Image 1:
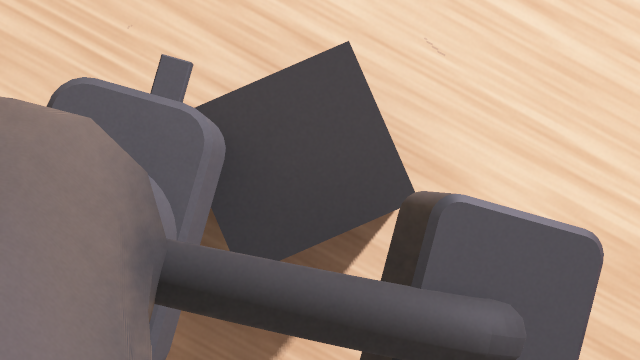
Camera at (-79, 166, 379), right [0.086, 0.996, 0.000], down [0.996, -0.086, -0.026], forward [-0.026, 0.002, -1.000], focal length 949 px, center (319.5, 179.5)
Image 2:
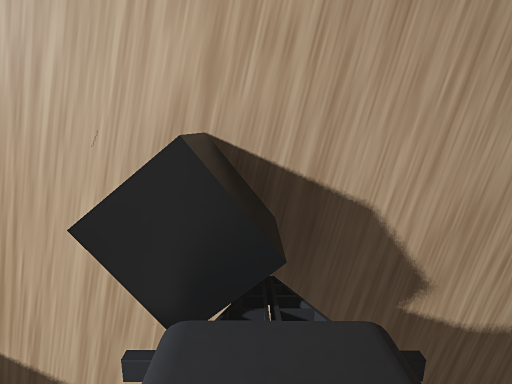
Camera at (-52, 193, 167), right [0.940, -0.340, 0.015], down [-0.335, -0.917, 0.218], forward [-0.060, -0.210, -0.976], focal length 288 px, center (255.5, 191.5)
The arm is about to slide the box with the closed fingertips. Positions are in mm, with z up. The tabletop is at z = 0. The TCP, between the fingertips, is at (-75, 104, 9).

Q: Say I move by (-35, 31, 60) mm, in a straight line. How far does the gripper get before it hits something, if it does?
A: About 7 mm
